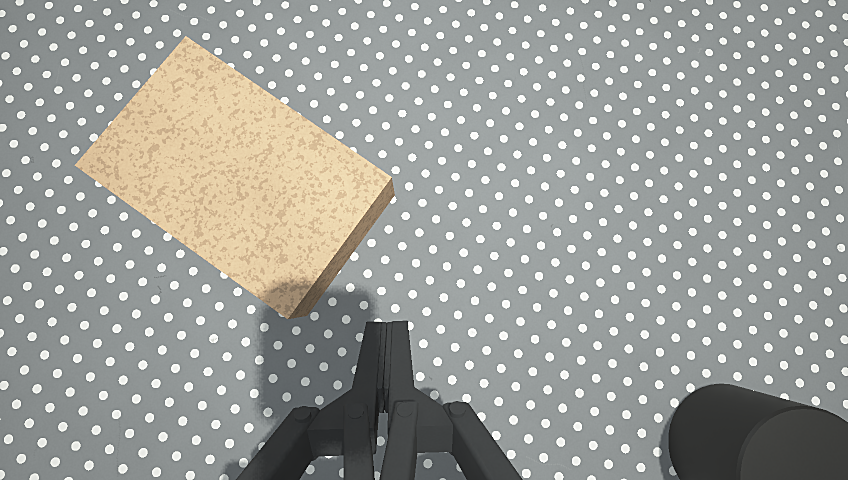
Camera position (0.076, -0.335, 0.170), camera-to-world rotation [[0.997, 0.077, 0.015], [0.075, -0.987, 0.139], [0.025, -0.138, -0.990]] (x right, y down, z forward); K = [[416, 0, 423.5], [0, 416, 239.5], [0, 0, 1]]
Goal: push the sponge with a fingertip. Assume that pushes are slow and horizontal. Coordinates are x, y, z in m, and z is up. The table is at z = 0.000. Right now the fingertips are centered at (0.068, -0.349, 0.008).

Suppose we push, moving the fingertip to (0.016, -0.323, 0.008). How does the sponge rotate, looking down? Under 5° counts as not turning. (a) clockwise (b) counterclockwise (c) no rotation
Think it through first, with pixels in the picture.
The push goes from (387, 333) to (259, 256).
In the picture, it goes mostly left.
The center of mass is at (248, 181). Projected to the push's height, it's at (253, 185).
The push's line passes below the center of mass.
Pushing left, below the center of mass, turns it clockwise.
Answer: a
